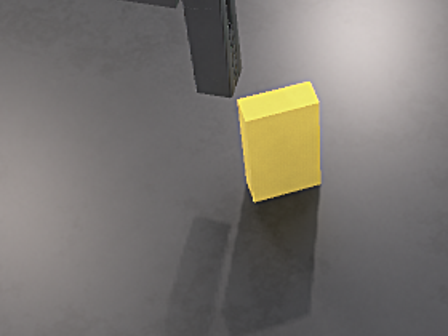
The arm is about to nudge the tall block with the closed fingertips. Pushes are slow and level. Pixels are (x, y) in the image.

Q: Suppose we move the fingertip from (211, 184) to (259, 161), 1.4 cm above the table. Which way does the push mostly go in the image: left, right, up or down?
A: right

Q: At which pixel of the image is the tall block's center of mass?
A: (281, 144)

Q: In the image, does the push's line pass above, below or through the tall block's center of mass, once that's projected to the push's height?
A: Above it

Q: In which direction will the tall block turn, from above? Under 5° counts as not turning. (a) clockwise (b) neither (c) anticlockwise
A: a
